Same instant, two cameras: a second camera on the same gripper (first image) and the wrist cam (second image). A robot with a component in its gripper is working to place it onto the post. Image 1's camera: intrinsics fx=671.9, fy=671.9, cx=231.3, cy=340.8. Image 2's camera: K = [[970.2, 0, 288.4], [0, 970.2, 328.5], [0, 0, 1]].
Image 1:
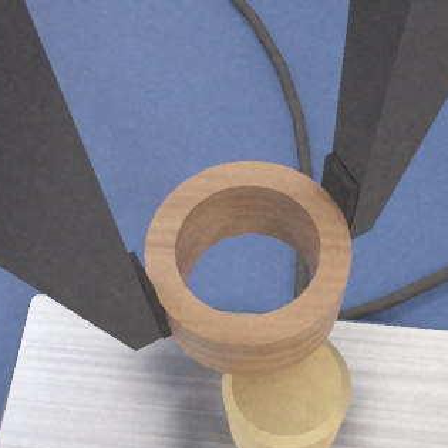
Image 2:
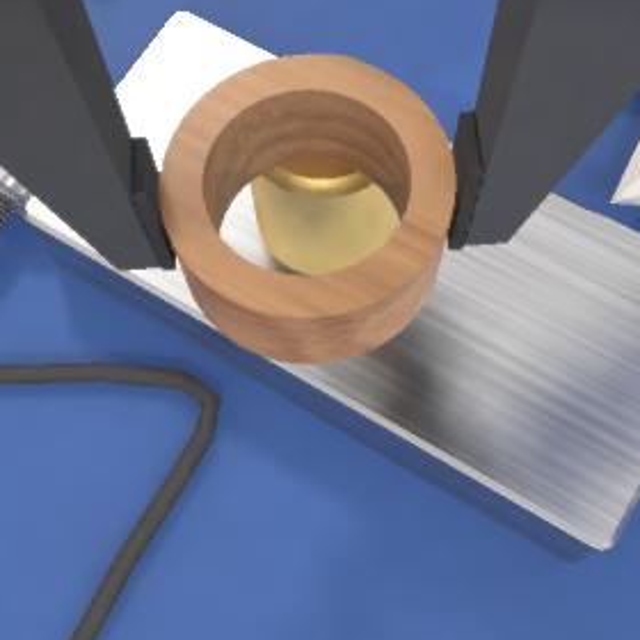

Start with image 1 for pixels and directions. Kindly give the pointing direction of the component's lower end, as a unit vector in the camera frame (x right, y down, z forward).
[0.05, 0.35, 0.94]
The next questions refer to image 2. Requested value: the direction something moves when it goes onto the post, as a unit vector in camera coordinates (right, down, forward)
[0.05, 0.35, 0.94]
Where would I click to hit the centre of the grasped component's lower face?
(310, 241)
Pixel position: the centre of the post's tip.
(323, 116)
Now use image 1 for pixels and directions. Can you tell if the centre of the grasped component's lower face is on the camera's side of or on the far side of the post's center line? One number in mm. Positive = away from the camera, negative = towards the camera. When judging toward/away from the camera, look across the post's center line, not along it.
16.5
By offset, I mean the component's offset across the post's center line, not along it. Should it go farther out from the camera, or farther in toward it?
Farther in toward the camera, 16.5 mm.
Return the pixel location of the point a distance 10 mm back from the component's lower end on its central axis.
(248, 264)
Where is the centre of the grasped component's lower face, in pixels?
(250, 290)
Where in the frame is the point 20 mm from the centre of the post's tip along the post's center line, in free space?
(290, 339)
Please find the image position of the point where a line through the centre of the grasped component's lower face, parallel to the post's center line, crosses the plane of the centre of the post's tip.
(250, 290)
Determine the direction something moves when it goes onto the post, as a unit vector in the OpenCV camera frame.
[0.05, 0.35, 0.94]
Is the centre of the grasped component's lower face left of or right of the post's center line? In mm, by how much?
6.1 mm left
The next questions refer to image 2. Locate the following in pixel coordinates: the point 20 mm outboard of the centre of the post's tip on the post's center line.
(320, 13)
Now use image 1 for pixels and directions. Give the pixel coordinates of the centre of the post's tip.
(286, 381)
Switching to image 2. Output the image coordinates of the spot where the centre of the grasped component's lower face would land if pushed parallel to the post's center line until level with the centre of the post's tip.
(310, 241)
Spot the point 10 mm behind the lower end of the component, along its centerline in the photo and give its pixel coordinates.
(307, 202)
